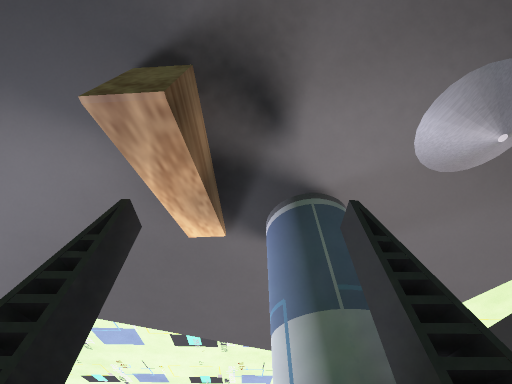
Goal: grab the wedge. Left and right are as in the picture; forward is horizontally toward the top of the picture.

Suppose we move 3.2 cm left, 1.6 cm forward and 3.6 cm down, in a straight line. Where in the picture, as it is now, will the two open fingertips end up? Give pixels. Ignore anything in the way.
(84, 130) and (256, 131)

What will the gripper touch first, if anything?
Nothing
